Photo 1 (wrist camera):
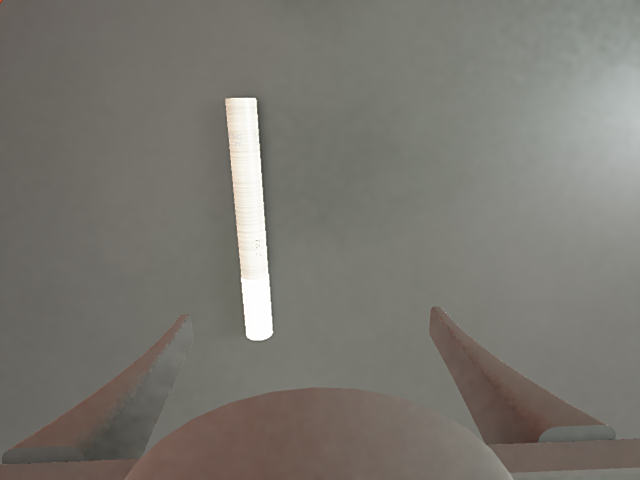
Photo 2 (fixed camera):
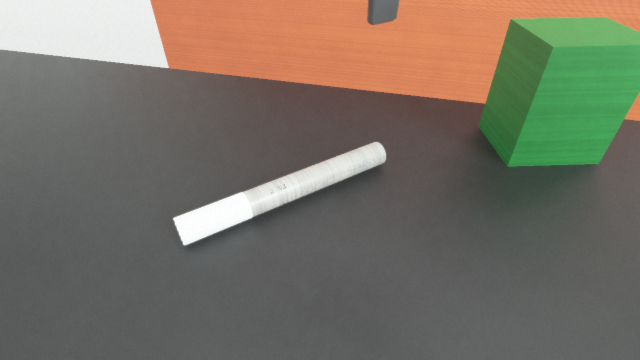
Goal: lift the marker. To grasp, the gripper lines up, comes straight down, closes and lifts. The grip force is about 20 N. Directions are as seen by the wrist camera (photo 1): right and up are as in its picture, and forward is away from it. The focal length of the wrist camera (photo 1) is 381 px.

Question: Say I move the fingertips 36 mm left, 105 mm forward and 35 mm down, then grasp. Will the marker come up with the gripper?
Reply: No.

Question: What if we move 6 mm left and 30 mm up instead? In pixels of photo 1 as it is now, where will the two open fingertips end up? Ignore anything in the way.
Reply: (171, 225) and (409, 219)

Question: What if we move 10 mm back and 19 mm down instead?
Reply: (179, 407) and (441, 397)

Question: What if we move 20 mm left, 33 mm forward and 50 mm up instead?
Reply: (168, 176) and (352, 172)

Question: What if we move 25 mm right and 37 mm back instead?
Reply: (255, 370) and (604, 358)

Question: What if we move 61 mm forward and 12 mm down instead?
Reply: (237, 322) and (391, 317)

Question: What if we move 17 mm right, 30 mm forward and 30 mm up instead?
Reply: (266, 227) and (452, 222)

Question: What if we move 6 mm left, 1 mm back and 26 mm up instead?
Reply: (170, 240) and (410, 233)
